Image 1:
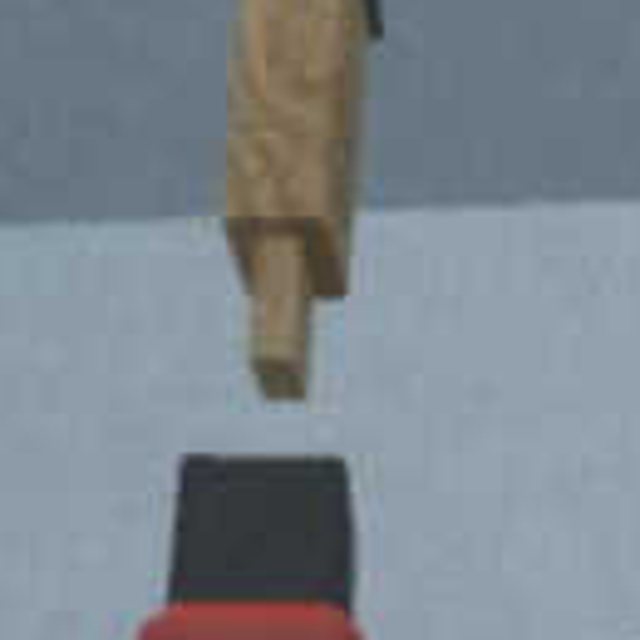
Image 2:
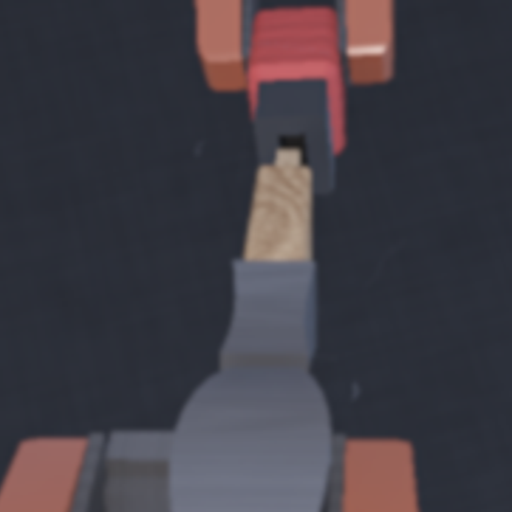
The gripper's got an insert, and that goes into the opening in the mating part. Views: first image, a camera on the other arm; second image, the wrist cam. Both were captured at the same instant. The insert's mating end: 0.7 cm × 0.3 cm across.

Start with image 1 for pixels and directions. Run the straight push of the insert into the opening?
Not yet. Tilt the insert's back end 5° further from the camera, pivoting on its tip. Turn it 4° anticlockwise, as seen from its back end. Shift the insert 0.3 cm further from the camera. Then slide it straight in.

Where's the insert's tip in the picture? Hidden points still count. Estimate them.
[277, 380]

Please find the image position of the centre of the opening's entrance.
[271, 506]

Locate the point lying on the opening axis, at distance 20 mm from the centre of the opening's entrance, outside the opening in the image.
[290, 243]

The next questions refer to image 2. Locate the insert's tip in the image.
[289, 169]

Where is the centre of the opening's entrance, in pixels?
[294, 156]

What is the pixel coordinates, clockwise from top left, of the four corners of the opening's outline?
[278, 135], [305, 134], [309, 177], [283, 178]

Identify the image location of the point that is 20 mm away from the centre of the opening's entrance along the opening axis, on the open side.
[289, 245]

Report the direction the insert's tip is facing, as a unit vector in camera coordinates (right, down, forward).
[0.00, -0.53, 0.85]

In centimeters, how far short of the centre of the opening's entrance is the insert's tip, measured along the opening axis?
0.7 cm

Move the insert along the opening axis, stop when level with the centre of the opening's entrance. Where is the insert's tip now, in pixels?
[290, 138]

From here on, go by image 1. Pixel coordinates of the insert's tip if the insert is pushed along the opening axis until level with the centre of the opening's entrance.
[269, 483]
